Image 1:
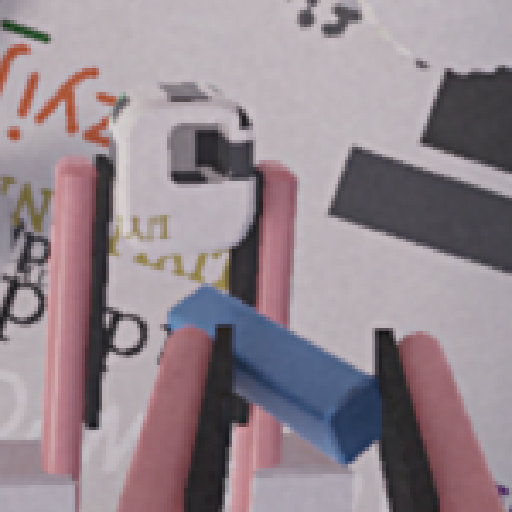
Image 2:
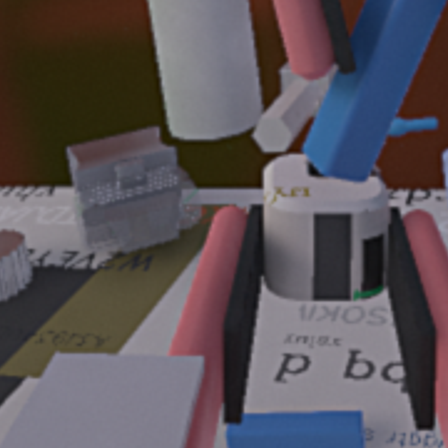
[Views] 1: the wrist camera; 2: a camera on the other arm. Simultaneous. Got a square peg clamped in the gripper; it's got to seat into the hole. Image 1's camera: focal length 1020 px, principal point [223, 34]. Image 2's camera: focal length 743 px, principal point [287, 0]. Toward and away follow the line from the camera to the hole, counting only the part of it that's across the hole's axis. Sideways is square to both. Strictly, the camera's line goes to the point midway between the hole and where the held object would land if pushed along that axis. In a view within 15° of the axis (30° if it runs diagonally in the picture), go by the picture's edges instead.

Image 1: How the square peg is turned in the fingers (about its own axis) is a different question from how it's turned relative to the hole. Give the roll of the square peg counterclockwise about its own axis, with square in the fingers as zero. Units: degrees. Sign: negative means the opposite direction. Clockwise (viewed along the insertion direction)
24
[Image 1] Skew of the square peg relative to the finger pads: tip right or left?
left
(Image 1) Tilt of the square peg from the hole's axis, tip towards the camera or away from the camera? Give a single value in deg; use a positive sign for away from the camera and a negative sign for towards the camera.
-11
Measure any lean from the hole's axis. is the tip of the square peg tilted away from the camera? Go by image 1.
no
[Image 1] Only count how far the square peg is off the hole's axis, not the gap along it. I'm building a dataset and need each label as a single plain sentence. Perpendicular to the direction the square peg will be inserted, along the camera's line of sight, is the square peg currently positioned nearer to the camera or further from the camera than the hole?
It is positioned further from the camera.
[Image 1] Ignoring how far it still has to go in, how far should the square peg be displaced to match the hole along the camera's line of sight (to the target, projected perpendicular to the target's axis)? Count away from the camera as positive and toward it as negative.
-17.8 mm
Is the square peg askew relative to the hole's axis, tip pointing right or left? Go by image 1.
left
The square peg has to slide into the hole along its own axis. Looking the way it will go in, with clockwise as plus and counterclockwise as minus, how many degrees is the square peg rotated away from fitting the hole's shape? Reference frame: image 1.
-24°
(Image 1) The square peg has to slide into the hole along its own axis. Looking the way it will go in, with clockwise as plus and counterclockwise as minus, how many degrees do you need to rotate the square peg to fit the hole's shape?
+24°
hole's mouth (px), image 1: [199, 154]
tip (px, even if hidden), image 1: [195, 318]
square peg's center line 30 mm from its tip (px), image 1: [329, 403]
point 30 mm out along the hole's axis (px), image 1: [242, 207]
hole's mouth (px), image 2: [332, 167]
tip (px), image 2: [332, 168]
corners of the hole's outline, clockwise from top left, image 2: [304, 158], [355, 158], [362, 177], [307, 177]
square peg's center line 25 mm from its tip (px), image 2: [401, 9]
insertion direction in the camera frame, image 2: [-0.01, 0.99, 0.14]
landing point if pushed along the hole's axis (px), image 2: [332, 221]
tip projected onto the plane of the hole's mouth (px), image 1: [186, 298]
